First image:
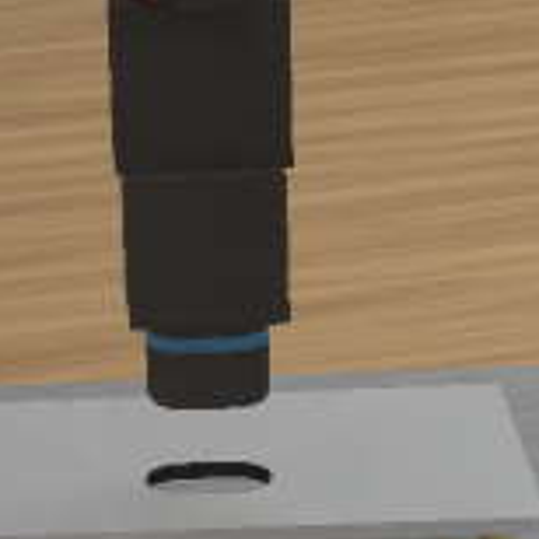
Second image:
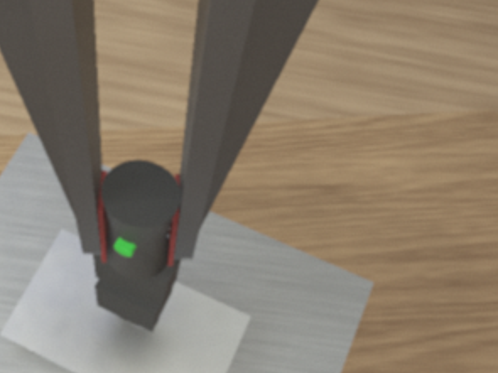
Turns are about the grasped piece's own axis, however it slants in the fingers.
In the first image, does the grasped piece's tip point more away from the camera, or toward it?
away

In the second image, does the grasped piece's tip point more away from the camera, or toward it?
away

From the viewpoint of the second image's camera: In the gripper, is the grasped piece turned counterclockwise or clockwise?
clockwise

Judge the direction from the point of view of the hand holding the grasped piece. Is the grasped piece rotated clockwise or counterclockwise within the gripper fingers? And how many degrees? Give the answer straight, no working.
23° clockwise
